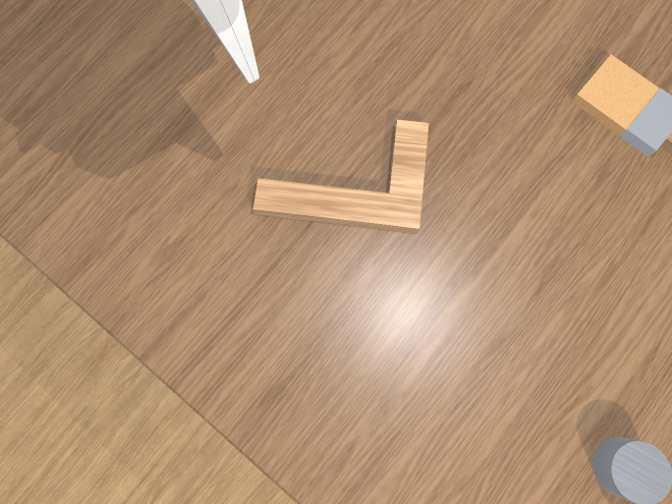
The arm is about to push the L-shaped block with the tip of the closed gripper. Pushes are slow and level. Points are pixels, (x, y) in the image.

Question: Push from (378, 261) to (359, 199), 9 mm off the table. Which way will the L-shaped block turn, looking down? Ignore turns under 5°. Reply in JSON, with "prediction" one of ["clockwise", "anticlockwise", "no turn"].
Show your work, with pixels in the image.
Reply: In the image, it goes mostly up.
The center of mass is at (360, 191).
The push's line passes through the center of mass.
Pushing up, through the center of mass, slides it with almost no turn.
Answer: {"prediction": "no turn"}
